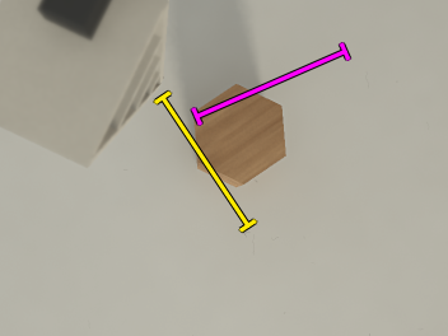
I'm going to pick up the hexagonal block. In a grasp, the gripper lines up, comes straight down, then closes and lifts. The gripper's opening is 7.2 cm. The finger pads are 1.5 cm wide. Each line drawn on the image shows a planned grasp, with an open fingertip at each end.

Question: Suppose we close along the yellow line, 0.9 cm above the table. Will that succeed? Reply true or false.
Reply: true
